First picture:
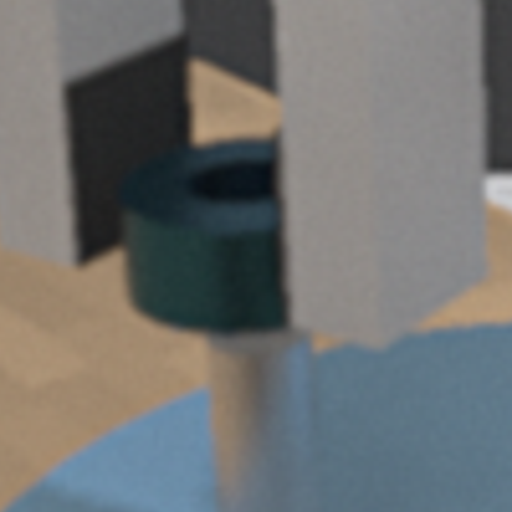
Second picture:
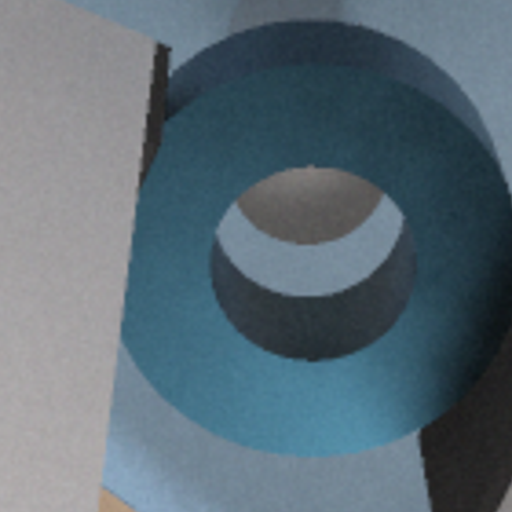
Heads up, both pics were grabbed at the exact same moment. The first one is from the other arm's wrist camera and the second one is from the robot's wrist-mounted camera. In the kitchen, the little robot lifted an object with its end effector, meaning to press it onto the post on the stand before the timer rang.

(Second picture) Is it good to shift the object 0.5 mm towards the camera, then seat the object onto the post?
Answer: Yes. It's already straight, so go ahead.
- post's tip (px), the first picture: [259, 331]
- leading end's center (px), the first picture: [252, 282]
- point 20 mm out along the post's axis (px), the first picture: [246, 109]
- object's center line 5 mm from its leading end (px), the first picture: [249, 226]
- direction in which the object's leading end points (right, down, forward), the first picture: [0.01, 0.97, 0.24]
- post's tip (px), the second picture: [307, 168]
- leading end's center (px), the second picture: [307, 206]
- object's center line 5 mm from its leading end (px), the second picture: [310, 237]
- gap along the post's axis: 4.8 mm
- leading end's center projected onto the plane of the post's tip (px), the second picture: [305, 178]
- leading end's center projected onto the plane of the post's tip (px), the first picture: [255, 334]

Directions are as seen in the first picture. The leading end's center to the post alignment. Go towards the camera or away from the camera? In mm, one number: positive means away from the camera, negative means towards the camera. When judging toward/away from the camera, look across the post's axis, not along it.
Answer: 0.5
